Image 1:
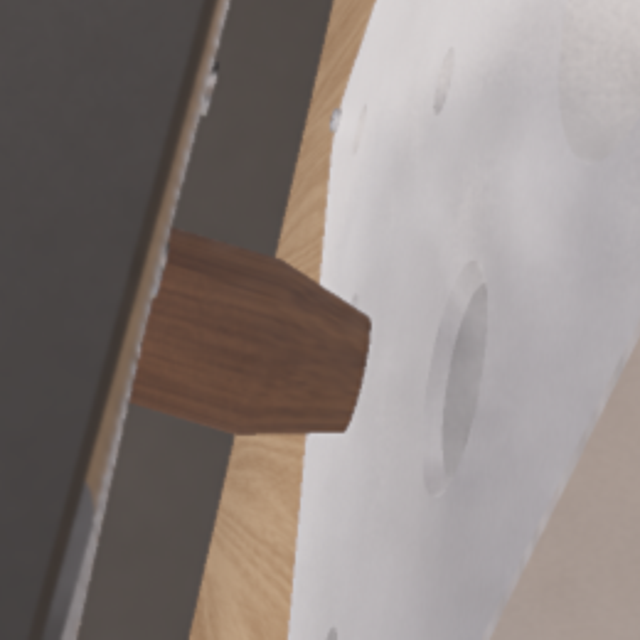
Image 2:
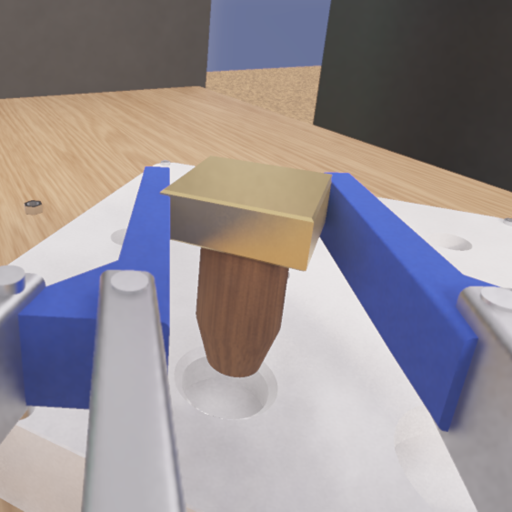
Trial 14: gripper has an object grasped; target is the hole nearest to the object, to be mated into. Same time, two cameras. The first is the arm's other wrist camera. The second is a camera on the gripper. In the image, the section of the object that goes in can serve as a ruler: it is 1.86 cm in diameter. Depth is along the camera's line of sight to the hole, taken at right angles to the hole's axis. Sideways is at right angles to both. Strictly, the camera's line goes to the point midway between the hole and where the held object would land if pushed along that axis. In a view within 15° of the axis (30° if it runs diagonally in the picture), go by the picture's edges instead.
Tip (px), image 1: [356, 373]
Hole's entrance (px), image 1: [453, 374]
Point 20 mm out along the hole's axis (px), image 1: [288, 329]
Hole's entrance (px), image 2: [225, 378]
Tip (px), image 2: [233, 358]
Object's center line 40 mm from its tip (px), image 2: [250, 196]
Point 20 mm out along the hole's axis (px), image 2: [231, 312]
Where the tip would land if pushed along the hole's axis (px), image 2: [228, 400]
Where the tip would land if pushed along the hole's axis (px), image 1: [462, 402]
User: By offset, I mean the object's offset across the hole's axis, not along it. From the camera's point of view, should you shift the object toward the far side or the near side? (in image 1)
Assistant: The far side
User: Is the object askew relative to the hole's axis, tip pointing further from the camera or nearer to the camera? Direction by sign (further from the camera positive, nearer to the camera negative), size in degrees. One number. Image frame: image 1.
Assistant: -2
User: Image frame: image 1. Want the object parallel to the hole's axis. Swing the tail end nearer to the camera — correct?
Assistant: Yes
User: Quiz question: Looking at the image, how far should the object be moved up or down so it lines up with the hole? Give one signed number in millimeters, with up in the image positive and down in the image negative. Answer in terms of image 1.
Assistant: +2.6 mm
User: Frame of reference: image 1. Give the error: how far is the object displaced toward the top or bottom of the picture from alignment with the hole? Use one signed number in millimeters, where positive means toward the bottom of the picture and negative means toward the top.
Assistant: +2.6 mm
